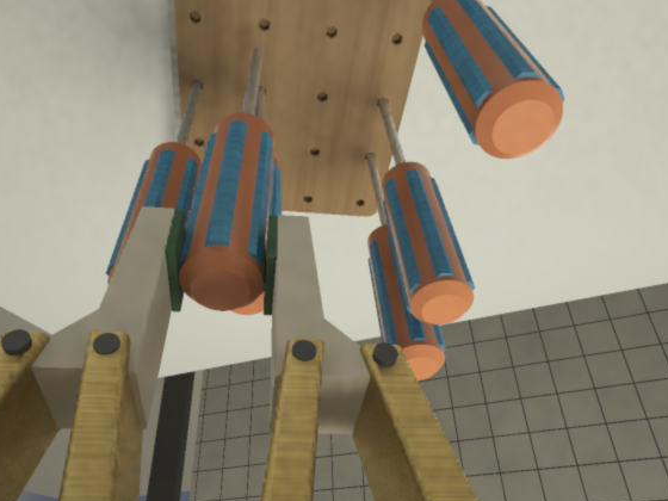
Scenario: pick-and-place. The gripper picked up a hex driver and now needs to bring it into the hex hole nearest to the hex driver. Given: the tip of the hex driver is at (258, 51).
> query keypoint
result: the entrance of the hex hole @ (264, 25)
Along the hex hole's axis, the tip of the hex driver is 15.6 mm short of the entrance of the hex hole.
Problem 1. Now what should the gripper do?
Move the hex driver 1.8 mm right and 5.8 mm towards the camera. Then push it straight in.
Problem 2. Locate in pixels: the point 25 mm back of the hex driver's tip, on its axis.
(254, 76)
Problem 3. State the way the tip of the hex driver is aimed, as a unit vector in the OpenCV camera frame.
[-0.01, -0.69, 0.73]
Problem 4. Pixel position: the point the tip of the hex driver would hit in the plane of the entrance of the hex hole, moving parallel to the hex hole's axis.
(259, 37)
